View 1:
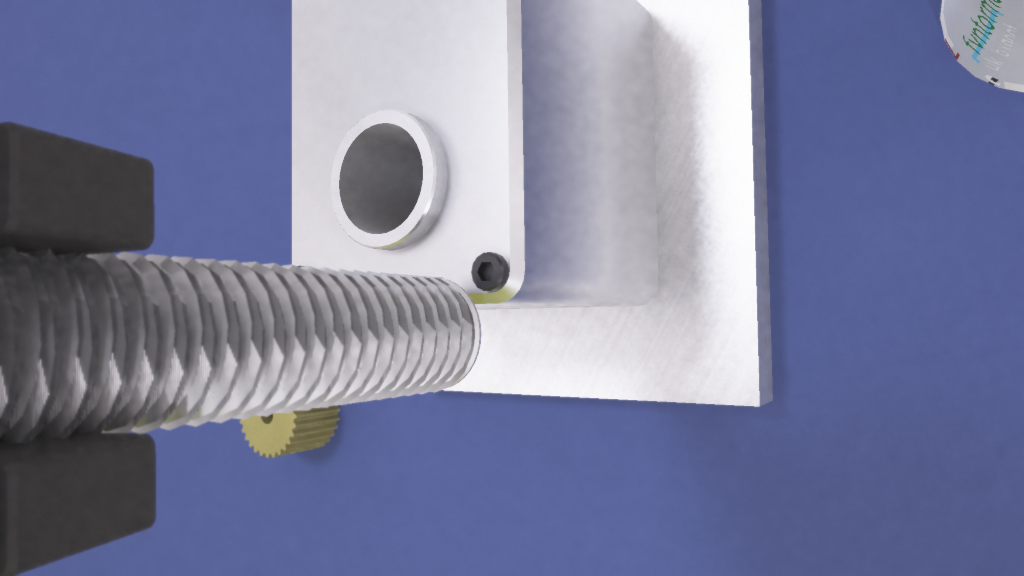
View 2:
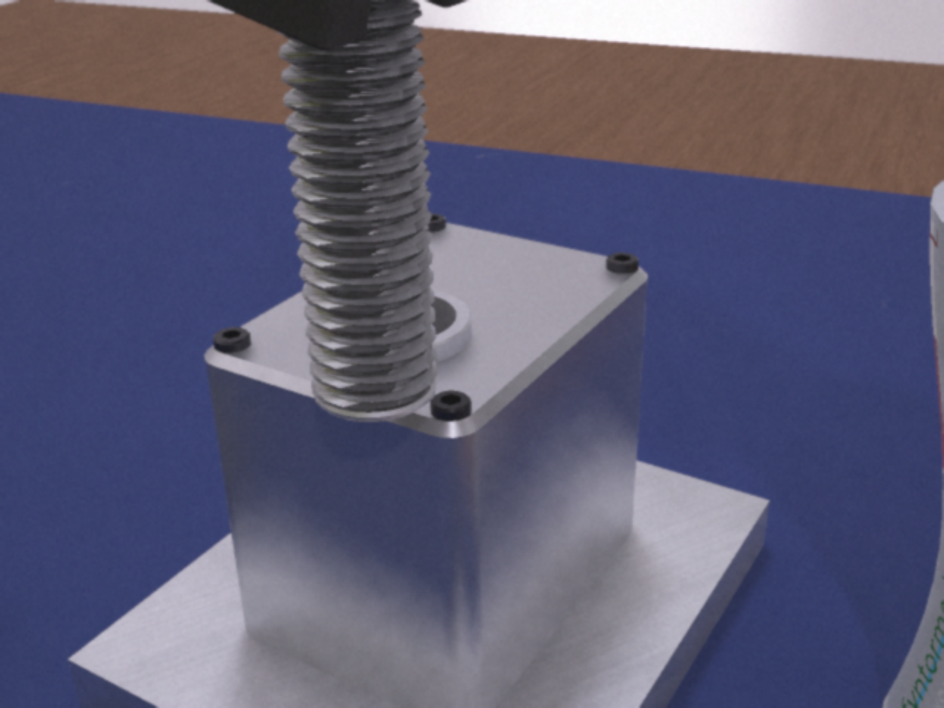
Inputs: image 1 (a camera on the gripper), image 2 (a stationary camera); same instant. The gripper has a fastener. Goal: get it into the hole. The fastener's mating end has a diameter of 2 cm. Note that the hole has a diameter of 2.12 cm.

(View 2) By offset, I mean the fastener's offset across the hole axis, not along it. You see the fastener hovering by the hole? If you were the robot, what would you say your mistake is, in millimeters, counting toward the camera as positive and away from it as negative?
+32.9 mm
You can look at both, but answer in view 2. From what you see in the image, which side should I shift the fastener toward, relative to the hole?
The right
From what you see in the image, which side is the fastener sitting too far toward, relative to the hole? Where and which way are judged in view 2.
The left
